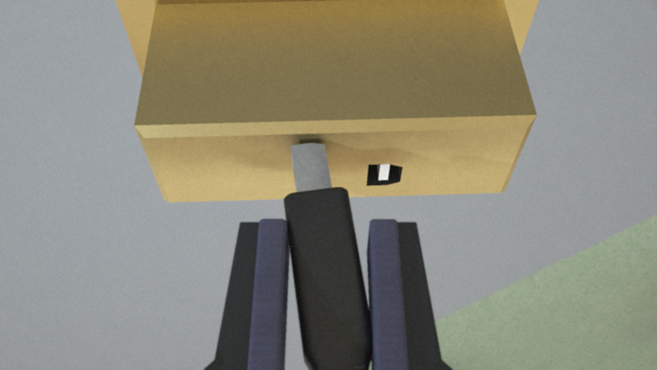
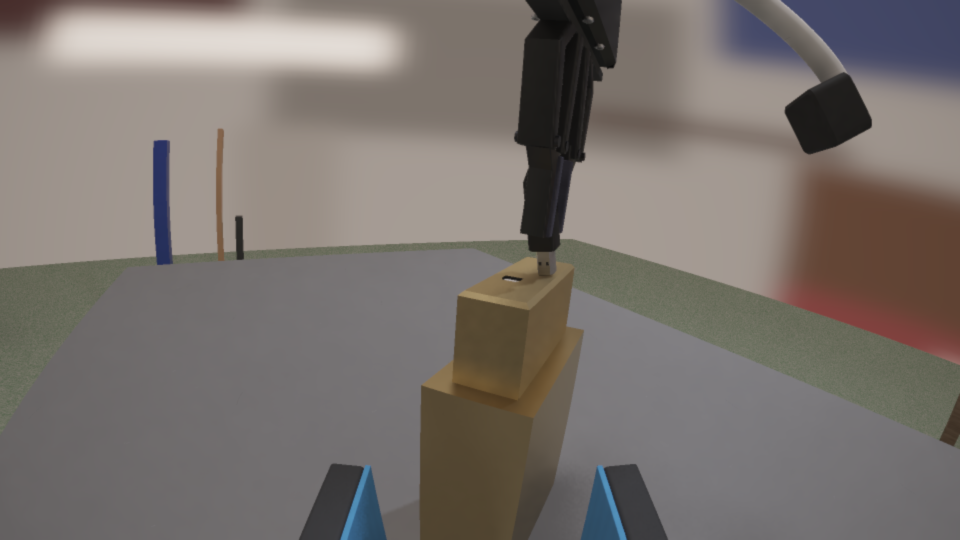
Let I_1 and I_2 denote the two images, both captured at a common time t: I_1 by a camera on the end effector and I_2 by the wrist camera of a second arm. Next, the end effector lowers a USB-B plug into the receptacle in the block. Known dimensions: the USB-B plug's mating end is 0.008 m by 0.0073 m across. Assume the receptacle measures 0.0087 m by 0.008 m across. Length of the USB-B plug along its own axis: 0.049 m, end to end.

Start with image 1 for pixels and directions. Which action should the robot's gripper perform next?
Tilt the USB-B plug's back end 6° left and 9° toward the camera, pivoting on its leading end. Shift the USB-B plug 16.9 mm right and 12.3 mm away from the camera. Then push it straight in.
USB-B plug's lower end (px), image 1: x=307, y=151
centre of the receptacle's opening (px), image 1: x=384, y=175
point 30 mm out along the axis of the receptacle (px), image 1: x=396, y=293
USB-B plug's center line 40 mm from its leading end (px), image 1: x=335, y=334
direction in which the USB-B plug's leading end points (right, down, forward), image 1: [-0.15, -0.90, 0.42]
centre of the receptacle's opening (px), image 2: x=511, y=278
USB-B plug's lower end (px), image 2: x=546, y=273
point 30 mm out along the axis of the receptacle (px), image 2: x=518, y=210
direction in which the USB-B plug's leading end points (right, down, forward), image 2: [0.11, 0.95, 0.28]
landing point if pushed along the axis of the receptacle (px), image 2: x=546, y=275
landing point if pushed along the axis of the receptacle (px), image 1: x=307, y=148
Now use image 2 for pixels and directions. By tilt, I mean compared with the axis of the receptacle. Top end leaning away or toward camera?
toward
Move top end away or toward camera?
away
